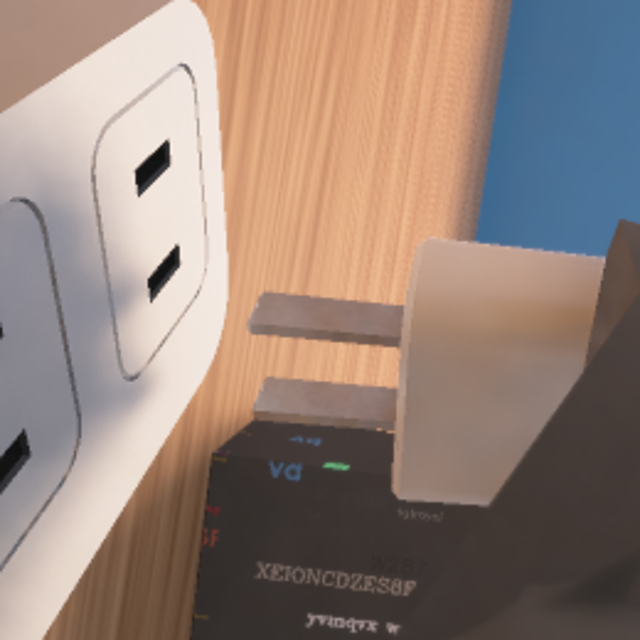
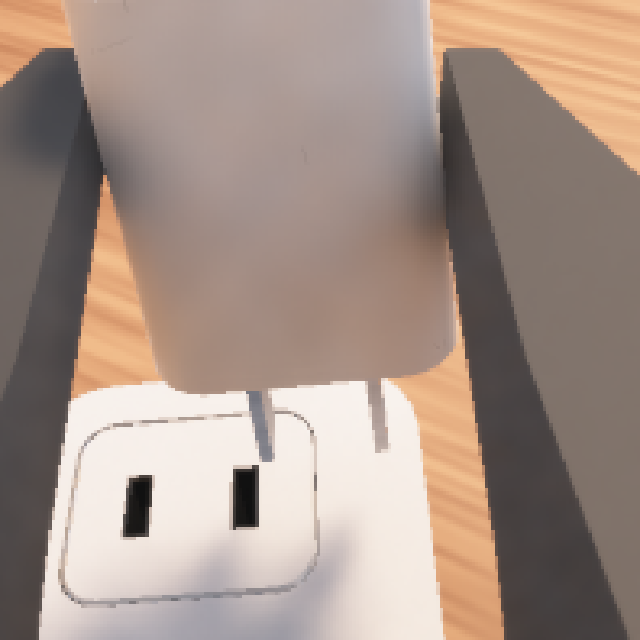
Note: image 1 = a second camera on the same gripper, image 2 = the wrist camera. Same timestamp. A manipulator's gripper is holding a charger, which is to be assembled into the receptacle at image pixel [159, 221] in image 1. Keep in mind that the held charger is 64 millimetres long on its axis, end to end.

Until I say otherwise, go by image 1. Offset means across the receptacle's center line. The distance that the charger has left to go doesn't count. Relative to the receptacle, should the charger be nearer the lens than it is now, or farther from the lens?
Nearer
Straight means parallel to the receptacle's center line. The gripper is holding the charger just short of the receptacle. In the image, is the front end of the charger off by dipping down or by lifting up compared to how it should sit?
down
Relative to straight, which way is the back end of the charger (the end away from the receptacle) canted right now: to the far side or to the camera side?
Far side
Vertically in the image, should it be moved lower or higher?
Higher
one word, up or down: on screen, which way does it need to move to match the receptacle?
up
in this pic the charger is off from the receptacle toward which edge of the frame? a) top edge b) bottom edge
b
